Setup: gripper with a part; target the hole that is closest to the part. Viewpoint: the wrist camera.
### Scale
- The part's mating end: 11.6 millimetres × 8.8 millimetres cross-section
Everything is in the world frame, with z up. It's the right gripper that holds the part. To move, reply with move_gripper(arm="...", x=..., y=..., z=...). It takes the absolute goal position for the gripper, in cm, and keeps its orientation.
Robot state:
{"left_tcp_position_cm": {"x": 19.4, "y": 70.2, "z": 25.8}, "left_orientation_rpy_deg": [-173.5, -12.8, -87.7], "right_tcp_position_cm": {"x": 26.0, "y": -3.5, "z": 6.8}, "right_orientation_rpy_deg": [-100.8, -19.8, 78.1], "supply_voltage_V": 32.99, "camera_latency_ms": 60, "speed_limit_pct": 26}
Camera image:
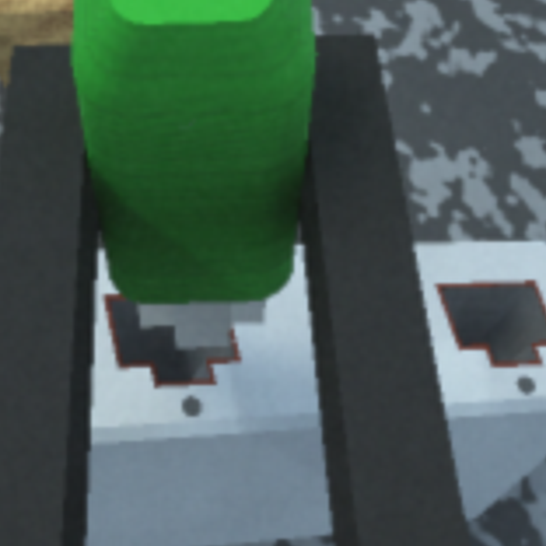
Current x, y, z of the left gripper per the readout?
{"x": 19.4, "y": 70.2, "z": 25.8}
